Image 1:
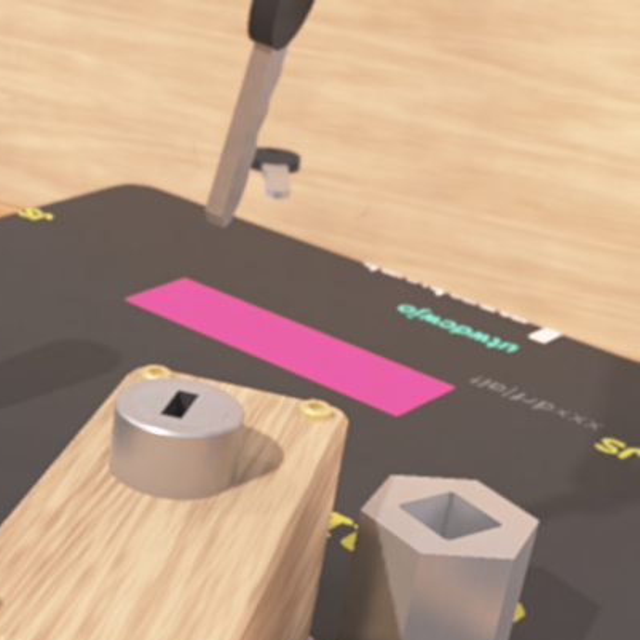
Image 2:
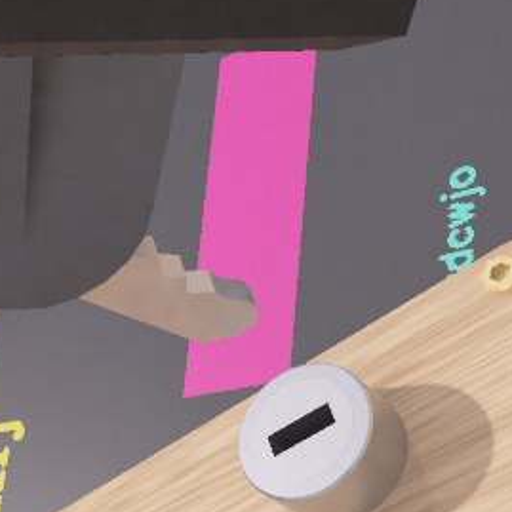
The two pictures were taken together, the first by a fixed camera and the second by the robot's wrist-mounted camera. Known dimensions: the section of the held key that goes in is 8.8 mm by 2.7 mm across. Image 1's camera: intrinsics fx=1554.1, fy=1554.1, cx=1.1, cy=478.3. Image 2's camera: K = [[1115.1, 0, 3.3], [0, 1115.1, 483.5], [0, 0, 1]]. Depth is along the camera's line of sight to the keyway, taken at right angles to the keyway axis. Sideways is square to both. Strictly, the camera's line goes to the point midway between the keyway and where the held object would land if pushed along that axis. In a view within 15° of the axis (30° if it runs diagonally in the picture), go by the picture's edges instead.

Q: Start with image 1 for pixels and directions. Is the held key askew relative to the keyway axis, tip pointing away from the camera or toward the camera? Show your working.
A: If it were straight, the held key would be seen about 71° from end-on
It's seen about 64° from end-on
Its rear end leans 71 - 64 = 7° toward the camera, so its tip points away from the camera
Final answer: away

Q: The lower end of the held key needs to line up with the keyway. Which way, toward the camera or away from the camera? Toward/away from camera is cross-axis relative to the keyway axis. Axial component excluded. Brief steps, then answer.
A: Image 1: tip at (219, 221), keyway at (179, 404)
Image 2: tip at (242, 320), keyway at (300, 429)
Let g be the gap along the axis, d the offset away from image 1's camera, and s the offset to the right in image 1
s ≈ 2.5 mm
In image 1 it looks 27.8 mm out along the axis: 0.9 g + 0.44 d = 27.8
In image 2 it looks -6.2 mm across the axis (down is positive): -0.97 d + 0.24 s = -6.2
Solving: g = 27.5 mm, d = 7.0 mm
Final answer: toward

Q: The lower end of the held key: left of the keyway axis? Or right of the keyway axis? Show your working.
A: Tip at (219, 221), keyway at (179, 404)
Gap along the axis ≈ 27.5 mm
Pushed straight in, it lands at (198, 387)
Its miss has a component of 15.9 px right
Scale that way ≈ 6.47 px/mm
Offset = 15.9 / 6.47 = 2.5 mm
Final answer: right

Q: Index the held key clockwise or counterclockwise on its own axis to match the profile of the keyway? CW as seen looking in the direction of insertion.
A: counterclockwise

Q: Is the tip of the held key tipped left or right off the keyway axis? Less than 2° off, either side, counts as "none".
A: left

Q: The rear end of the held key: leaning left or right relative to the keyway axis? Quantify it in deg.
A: right, 9°
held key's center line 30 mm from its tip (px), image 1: (276, 29)
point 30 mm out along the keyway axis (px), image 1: (202, 218)
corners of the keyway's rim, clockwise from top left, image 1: (178, 390), (199, 394), (181, 419), (159, 414)
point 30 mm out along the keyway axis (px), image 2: (177, 340)
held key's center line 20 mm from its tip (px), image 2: (137, 276)
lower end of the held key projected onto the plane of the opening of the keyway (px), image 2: (351, 406)

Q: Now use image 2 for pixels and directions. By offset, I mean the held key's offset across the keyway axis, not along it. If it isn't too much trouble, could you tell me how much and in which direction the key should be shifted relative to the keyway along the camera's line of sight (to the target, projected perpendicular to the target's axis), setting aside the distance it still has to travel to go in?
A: 3.8 mm away from the camera

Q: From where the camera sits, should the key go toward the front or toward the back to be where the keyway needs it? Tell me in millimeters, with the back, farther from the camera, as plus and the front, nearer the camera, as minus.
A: +3.8 mm

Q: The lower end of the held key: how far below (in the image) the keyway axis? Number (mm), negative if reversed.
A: -6.3

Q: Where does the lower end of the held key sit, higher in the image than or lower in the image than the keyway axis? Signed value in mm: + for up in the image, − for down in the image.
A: 6.3
